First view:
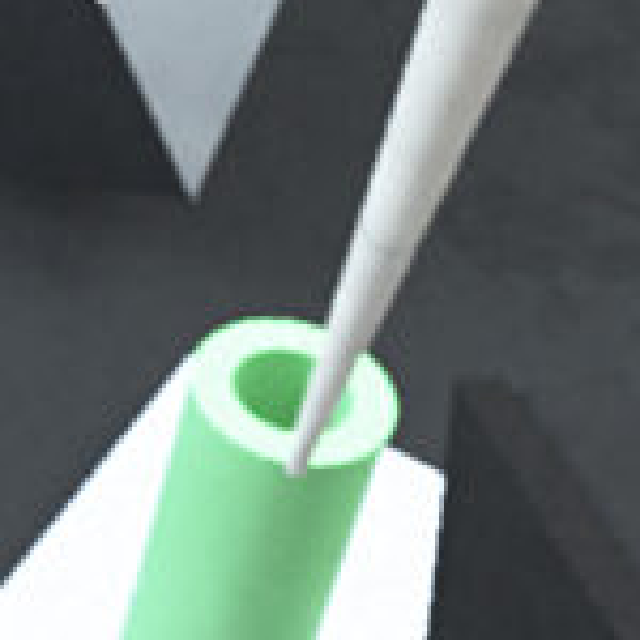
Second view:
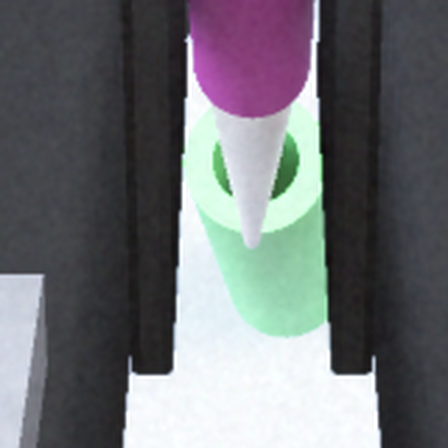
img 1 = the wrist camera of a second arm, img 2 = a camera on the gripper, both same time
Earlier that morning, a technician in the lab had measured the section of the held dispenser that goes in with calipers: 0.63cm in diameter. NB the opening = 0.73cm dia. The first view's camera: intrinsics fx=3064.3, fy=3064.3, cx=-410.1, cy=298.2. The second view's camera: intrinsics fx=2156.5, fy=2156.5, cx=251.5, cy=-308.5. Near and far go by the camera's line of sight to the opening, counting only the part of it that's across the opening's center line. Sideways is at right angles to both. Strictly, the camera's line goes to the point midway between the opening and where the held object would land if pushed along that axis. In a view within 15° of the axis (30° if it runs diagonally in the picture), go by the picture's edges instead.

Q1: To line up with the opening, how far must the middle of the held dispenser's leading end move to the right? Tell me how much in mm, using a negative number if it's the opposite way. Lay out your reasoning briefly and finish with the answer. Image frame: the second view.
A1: Lower end at (251, 240), opening at (255, 160)
Gap along the axis ≈ 0.2 mm
Pushed straight in, it lands at (252, 241)
Its miss has a component of 3.7 px to the left
Scale that way ≈ 12.05 px/mm
Offset = 3.7 / 12.05 = 0.3 mm
Final answer: 0.3

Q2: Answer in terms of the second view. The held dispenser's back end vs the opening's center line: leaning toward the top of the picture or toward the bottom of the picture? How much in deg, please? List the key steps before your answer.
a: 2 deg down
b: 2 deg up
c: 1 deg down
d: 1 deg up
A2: Lower end at (251, 240)
50 mm back along its center line: (251, 41)
If it were straight, that would be at (200, 67)
The difference has a component of 25.4 px toward the top of the picture
At about 15.81 px/mm, that's 25.4 / 15.81 = 1.6 mm
Its back end leans asin(1.6 / 50) = 2° that way, so its lower end points toward the bottom of the picture
Final answer: b

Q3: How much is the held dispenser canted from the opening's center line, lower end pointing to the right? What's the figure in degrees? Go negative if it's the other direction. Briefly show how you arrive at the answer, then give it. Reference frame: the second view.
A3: Lower end at (251, 240)
50 mm back along its center line: (251, 41)
If it were straight, that would be at (200, 67)
The difference has a component of 51.7 px to the right
At about 16.23 px/mm, that's 51.7 / 16.23 = 3.2 mm
Its back end leans asin(3.2 / 50) = 4° that way, so its lower end points to the left
Final answer: -4

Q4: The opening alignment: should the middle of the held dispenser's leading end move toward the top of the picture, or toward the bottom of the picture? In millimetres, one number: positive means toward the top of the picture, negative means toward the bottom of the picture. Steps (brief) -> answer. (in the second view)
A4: Lower end at (251, 240), opening at (255, 160)
Gap along the axis ≈ 0.2 mm
Pushed straight in, it lands at (252, 241)
Its miss has a component of 81.1 px toward the bottom of the picture
Scale that way ≈ 12.09 px/mm
Offset = 81.1 / 12.09 = 6.7 mm
Final answer: 6.7
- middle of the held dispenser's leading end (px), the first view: (295, 468)
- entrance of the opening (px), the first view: (292, 390)
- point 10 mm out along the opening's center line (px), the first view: (330, 266)
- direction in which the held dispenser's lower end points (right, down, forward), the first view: [-0.13, 0.74, 0.66]
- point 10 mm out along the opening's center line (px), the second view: (247, 129)
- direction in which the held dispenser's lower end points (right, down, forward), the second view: [0.00, 0.47, 0.88]
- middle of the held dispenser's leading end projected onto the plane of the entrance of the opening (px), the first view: (294, 471)

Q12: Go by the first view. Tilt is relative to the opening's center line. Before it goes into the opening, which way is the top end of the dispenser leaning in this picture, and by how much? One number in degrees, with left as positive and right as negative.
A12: -3°

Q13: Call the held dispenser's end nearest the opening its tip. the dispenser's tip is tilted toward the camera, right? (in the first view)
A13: yes

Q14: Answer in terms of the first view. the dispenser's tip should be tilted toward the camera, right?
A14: no
